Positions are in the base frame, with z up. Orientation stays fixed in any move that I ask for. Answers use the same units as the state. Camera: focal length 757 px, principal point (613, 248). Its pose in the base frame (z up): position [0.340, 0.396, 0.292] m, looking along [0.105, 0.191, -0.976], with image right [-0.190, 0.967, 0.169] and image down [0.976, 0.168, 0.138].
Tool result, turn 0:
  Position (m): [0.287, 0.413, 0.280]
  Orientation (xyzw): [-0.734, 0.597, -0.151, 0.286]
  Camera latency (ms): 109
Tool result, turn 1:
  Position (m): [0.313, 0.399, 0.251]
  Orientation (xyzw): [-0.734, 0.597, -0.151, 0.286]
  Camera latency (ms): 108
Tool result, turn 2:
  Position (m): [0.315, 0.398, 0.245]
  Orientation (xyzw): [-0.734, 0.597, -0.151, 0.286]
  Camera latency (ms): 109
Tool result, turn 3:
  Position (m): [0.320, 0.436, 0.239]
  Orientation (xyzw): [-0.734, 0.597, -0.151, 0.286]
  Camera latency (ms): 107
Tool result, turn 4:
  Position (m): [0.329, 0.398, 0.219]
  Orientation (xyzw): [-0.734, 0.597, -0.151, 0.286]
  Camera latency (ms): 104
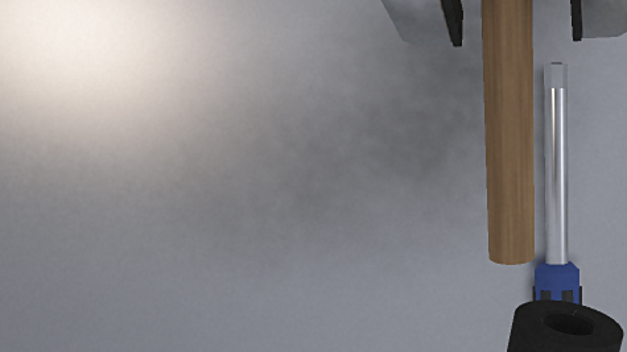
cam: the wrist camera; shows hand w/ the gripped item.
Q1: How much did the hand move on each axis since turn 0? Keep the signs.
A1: [0.042, -0.015, -0.061]
